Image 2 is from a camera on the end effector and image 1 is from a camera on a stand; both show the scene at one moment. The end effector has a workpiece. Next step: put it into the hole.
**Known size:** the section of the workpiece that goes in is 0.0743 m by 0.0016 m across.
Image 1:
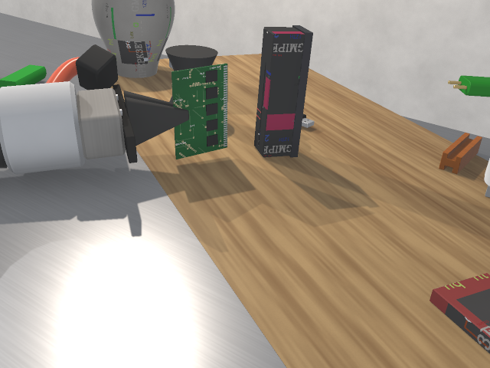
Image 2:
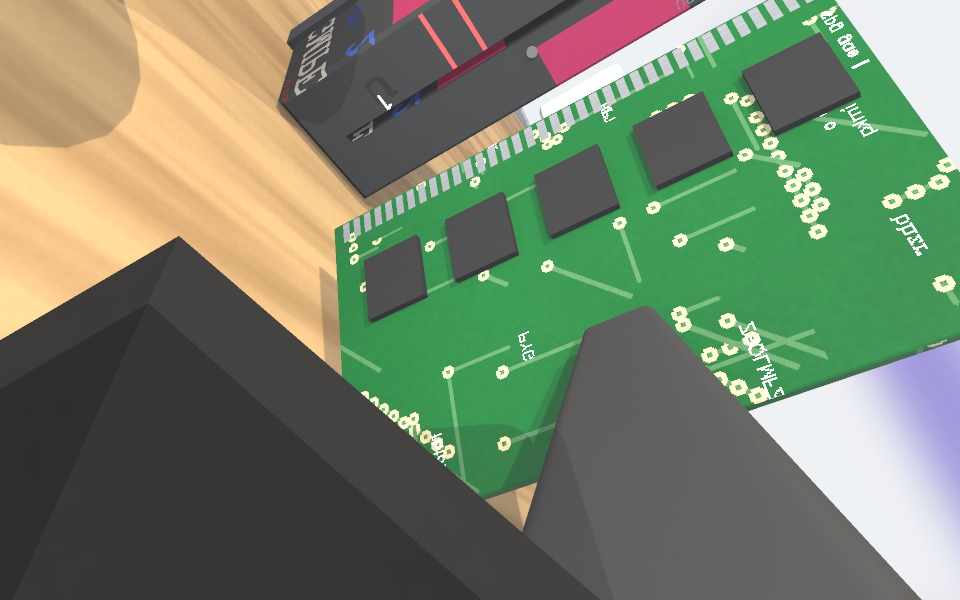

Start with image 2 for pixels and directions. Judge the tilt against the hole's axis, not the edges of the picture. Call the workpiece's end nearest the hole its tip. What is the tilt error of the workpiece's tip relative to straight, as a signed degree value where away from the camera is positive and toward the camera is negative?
-14.7°
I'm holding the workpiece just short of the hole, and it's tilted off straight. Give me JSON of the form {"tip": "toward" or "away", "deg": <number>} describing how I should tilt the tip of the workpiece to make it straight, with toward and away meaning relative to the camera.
{"tip": "away", "deg": 14.7}
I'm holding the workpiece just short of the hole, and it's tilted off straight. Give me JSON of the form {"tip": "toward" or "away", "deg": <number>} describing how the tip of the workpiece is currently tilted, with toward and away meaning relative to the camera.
{"tip": "toward", "deg": 14.7}
